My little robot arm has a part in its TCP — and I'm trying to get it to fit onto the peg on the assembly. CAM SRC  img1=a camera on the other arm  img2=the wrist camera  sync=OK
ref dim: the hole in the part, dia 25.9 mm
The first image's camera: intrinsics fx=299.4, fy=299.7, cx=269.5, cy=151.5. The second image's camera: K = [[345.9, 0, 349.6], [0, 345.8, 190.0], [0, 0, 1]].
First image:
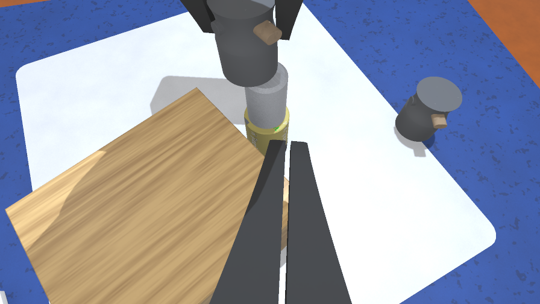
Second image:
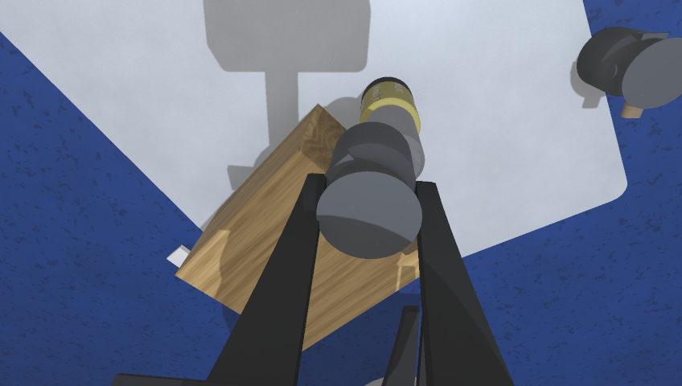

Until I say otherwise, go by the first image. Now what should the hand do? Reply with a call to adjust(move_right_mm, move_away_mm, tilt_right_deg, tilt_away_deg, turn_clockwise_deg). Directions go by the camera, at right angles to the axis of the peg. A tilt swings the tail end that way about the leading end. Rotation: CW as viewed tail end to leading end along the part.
adjust(8.6, -4.3, 1, -2, 0)
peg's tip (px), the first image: (265, 73)
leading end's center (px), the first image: (249, 66)
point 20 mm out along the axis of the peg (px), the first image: (265, 45)
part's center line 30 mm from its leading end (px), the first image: (244, 19)
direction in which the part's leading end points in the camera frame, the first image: [0.03, 0.48, 0.87]
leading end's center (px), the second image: (371, 158)
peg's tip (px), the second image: (394, 164)
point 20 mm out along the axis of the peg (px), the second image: (396, 189)
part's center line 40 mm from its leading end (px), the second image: (368, 215)
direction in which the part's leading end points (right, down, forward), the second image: [0.08, -0.50, 0.86]
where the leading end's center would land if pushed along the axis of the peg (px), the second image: (371, 157)
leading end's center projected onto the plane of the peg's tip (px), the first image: (250, 68)

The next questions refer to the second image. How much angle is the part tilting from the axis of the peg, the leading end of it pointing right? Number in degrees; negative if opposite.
+1

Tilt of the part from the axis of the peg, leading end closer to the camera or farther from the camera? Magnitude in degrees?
farther, 1°

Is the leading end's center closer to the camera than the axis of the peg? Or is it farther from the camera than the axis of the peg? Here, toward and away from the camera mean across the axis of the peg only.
closer
